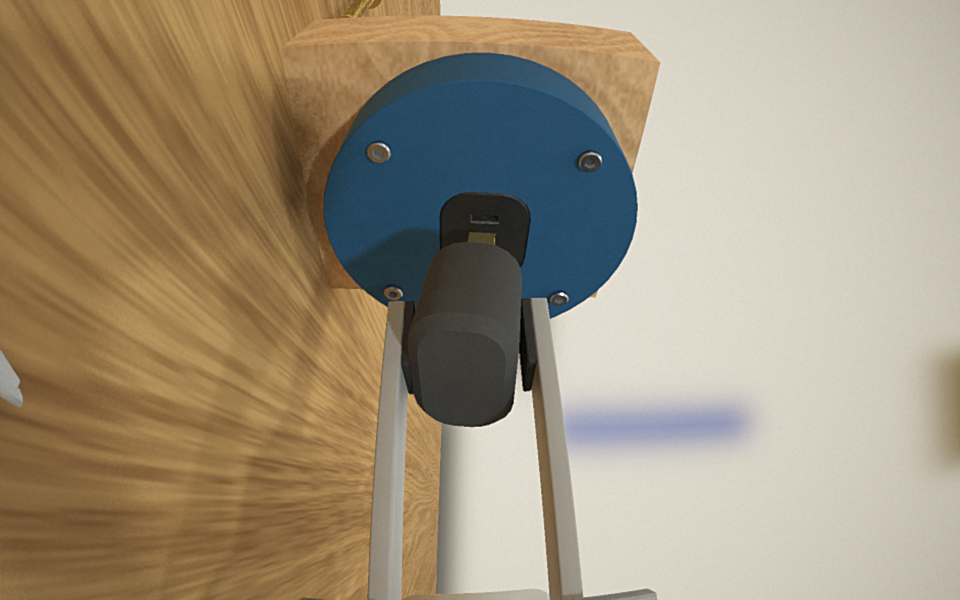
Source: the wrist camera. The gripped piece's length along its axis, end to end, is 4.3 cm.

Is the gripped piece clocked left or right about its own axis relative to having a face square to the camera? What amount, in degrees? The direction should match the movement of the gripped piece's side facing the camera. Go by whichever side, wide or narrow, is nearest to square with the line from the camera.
left, 7°
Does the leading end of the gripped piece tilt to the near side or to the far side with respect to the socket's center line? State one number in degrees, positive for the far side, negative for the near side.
9
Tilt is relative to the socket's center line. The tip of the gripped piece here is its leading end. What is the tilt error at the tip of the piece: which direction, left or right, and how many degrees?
Right, 5°
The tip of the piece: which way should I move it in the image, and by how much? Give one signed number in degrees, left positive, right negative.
5°
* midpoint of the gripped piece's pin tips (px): (482, 256)
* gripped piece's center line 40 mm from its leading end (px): (463, 370)
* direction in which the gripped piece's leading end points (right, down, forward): [0.10, -0.62, 0.78]
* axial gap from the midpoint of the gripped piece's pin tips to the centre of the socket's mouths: 7.9 mm
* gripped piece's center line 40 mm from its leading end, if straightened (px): (482, 390)
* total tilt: 10°
